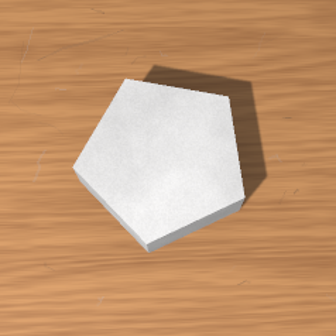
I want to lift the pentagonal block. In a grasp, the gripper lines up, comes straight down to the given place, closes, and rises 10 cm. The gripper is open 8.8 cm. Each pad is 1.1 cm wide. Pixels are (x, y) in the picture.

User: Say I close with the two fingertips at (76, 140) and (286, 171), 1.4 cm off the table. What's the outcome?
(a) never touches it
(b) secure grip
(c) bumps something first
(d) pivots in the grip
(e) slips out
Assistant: b
